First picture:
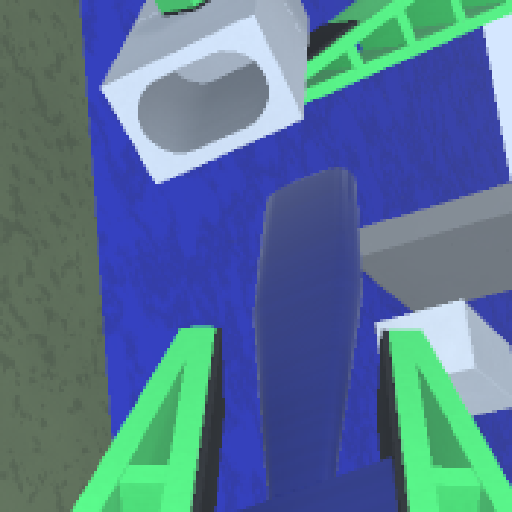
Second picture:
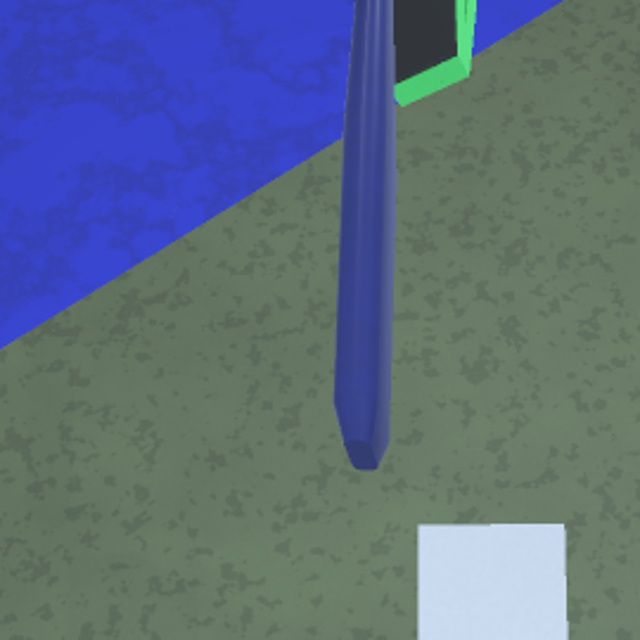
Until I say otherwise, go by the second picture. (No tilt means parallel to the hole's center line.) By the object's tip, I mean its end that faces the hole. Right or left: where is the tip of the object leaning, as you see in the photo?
left
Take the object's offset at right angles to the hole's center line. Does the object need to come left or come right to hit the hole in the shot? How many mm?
Right, 16.2 mm
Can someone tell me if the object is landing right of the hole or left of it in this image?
It's landing left of it.
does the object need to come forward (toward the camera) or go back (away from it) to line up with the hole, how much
back, 10.0 mm
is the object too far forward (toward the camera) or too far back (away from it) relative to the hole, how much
too far forward, 10.0 mm
